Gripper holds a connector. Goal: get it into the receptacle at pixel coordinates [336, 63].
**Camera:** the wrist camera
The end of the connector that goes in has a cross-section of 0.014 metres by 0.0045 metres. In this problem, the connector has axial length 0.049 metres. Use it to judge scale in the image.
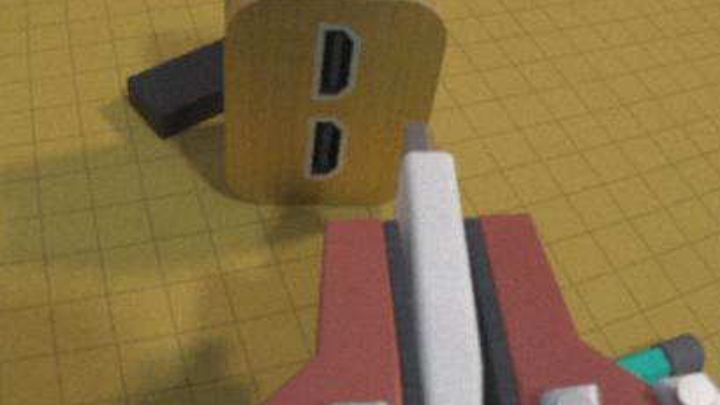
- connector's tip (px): [415, 153]
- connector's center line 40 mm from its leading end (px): [436, 380]
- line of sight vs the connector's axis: 45.7 degrees
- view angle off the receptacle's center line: 39.5 degrees
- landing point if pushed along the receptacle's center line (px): [398, 68]
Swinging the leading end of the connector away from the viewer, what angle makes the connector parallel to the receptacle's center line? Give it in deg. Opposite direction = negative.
-0.9
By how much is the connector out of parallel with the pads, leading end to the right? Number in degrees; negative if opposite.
3.3
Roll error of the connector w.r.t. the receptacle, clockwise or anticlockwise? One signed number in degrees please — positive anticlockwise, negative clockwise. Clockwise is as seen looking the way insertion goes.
2.3
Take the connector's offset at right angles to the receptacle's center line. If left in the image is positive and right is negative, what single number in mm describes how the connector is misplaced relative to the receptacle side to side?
-10.7 mm
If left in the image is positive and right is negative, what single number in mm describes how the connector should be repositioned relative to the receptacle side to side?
+10.7 mm
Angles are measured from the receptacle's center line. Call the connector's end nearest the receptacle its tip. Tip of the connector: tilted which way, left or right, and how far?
3.2° to the right
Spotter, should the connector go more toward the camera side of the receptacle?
Yes
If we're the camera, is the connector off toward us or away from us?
away from us
